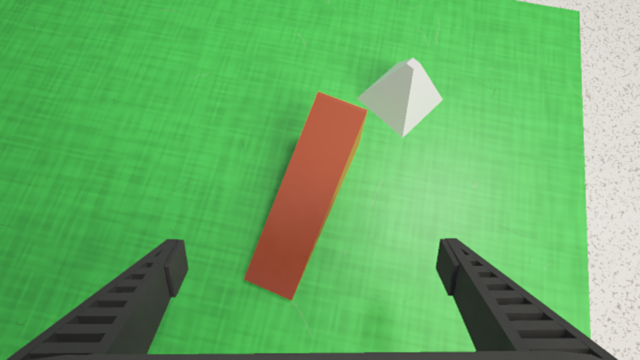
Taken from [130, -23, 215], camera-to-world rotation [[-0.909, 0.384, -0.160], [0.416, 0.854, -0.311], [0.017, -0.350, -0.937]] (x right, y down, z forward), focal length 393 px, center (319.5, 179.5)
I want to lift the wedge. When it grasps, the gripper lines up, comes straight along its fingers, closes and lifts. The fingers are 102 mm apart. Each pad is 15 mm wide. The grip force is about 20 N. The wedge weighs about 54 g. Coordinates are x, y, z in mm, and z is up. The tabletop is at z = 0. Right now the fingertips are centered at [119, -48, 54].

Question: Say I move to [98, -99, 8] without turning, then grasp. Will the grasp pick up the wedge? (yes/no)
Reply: yes
